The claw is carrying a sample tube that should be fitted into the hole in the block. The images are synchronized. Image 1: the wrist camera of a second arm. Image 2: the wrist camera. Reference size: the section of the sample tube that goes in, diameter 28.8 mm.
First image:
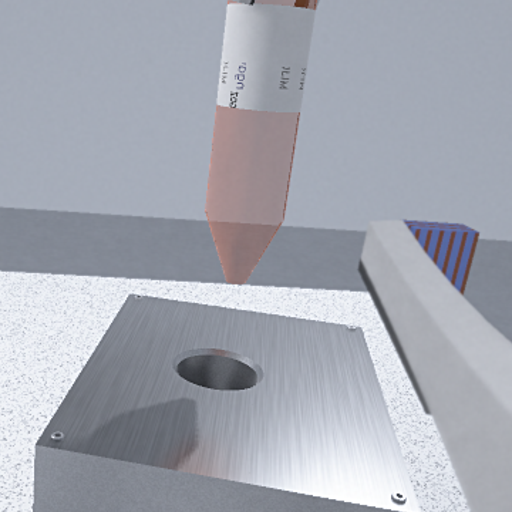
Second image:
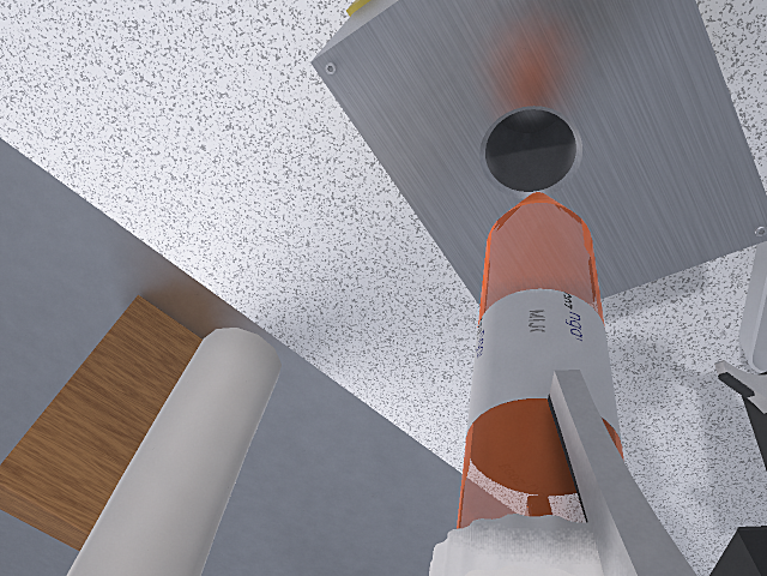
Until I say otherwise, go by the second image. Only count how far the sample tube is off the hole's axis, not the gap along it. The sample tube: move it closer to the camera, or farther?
Farther

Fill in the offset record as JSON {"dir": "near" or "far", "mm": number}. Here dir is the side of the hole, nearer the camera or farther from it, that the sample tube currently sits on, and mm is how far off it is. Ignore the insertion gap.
{"dir": "near", "mm": 1.0}

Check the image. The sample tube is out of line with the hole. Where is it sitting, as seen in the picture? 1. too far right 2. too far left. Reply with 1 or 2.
1

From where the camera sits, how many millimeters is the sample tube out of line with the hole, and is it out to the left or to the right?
2.0 mm, to the right
